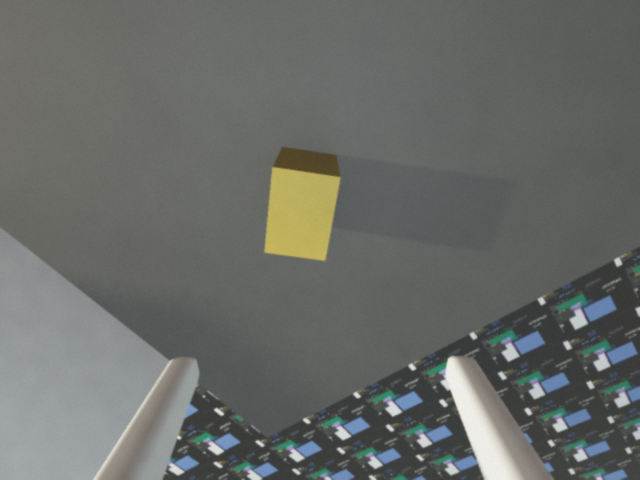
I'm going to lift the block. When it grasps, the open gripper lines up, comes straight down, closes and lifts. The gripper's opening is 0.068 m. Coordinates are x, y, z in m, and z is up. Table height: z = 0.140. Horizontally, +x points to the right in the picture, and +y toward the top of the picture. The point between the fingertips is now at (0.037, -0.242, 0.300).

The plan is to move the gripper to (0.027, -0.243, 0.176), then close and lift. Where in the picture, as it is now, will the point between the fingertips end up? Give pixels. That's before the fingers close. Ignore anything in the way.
(304, 207)

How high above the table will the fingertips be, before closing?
0.036 m

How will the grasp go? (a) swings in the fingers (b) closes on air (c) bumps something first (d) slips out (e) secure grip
e

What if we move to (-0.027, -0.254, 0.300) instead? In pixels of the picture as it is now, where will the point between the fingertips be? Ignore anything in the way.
(100, 398)

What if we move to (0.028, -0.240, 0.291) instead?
(289, 340)

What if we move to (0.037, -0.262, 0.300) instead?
(320, 417)

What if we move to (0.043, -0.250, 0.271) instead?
(337, 322)

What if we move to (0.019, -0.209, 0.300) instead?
(245, 261)

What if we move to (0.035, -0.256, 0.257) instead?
(315, 311)

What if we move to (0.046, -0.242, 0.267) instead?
(346, 297)

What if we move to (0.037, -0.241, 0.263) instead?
(321, 288)
